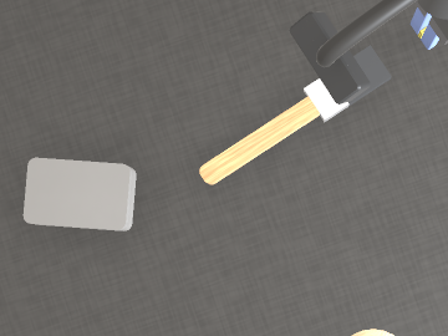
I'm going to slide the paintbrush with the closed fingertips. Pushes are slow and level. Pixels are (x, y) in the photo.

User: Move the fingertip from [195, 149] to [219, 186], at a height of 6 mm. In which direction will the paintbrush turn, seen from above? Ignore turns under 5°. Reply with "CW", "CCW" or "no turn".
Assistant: CCW
